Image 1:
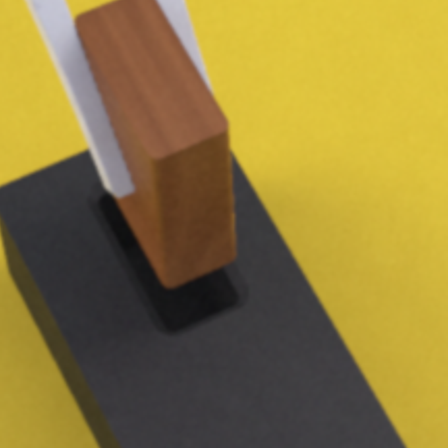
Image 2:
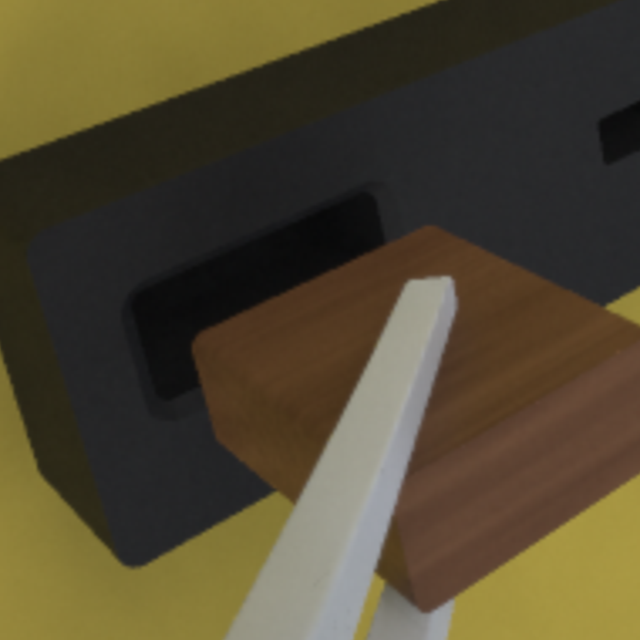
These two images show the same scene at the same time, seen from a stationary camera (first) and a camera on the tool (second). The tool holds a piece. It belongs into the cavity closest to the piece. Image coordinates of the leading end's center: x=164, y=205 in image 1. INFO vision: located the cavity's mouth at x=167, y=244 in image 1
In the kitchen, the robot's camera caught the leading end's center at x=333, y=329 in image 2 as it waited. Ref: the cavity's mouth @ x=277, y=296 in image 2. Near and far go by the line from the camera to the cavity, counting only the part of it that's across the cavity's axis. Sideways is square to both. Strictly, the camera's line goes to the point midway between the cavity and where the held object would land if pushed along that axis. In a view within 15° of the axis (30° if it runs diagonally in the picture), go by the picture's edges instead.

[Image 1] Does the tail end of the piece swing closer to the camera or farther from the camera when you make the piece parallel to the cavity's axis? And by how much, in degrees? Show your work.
Leading end at x=164, y=205
30 mm back along its center line: x=155, y=118
If it were straight, that would be at x=155, y=118
The difference has a component of 0.1 px farther from the camera
At about 4.65 px/mm, that's 0.1 / 4.65 = 0.0 mm
Its tail end leans asin(0.0 / 30) = 0° that way
Final answer: 0°

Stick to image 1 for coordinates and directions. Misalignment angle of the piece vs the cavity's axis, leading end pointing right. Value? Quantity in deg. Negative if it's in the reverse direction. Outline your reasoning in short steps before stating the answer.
Leading end at x=164, y=205
30 mm back along its center line: x=155, y=118
If it were straight, that would be at x=155, y=118
The difference has a component of 0.0 px right
At about 5.6 px/mm, that's 0.0 / 5.6 = 0.0 mm
Its tail end leans asin(0.0 / 30) = 0° that way
Final answer: 0

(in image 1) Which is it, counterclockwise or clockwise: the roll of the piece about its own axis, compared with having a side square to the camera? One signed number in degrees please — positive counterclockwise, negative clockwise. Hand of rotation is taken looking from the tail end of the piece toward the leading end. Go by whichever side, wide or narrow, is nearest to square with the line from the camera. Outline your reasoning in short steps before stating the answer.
Across its leading end, its midline runs from x=128, y=221 to x=200, y=190
Square to the camera, that would run from x=124, y=209 to x=203, y=201
So it's rolled about 20° counterclockwise
Final answer: 20
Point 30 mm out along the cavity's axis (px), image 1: x=158, y=162
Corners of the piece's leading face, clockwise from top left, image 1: x=91, y=154, x=162, y=124, x=239, y=258, x=166, y=290
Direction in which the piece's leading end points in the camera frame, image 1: [-0.03, 0.51, 0.86]
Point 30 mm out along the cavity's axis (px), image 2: x=397, y=372
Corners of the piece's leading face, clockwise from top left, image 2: x=188, y=338, x=437, y=220, x=459, y=322, x=219, y=449
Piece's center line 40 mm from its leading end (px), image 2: x=520, y=448
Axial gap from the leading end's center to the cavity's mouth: 14.7 mm
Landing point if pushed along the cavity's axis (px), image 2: x=278, y=295
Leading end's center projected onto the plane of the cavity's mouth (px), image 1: x=168, y=244
